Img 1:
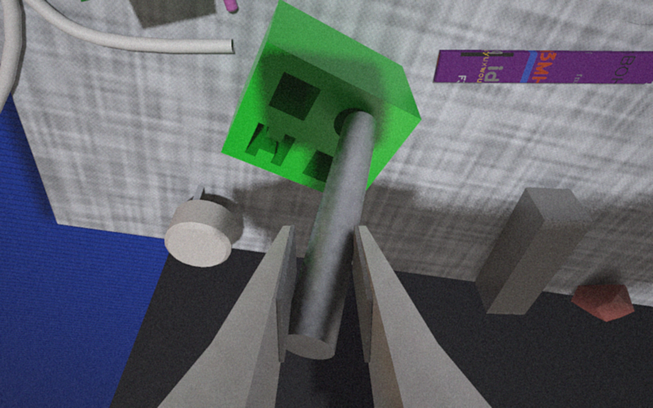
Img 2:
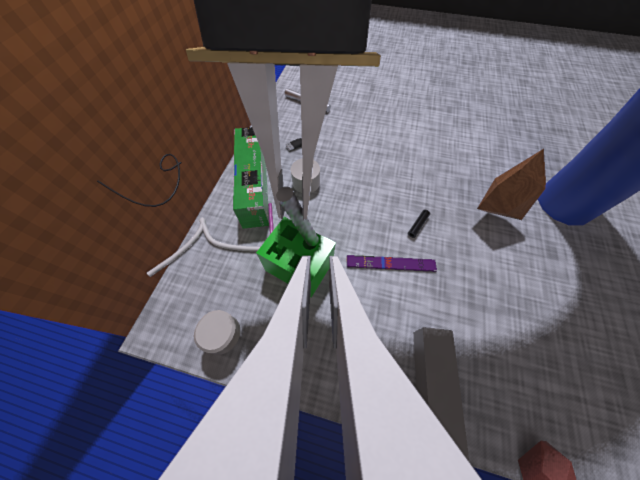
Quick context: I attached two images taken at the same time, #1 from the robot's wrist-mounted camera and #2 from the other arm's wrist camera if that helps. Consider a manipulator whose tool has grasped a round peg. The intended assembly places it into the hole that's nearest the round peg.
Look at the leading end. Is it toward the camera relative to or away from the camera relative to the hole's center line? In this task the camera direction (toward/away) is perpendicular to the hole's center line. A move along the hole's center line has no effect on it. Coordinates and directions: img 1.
Toward

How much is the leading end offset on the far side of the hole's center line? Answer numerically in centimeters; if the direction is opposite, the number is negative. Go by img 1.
-0.1

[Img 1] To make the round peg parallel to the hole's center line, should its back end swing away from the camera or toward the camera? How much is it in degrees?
Toward, 3.2°

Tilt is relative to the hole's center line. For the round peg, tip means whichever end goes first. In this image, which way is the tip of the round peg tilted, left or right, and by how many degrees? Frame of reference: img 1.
Right, 12.5 degrees

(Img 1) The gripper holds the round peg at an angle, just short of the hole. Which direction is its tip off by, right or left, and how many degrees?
Right, 12.5 degrees
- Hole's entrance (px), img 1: [352, 124]
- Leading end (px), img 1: [360, 126]
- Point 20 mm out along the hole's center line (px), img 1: [355, 151]
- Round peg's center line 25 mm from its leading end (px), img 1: [350, 165]
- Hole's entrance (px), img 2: [309, 243]
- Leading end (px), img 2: [312, 240]
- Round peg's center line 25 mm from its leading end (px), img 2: [306, 231]
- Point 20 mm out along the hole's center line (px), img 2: [309, 234]
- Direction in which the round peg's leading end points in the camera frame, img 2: [0.21, 0.39, 0.90]
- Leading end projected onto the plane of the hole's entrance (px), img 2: [312, 242]
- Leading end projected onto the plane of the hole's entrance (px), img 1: [359, 120]

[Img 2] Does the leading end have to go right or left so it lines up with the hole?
Left
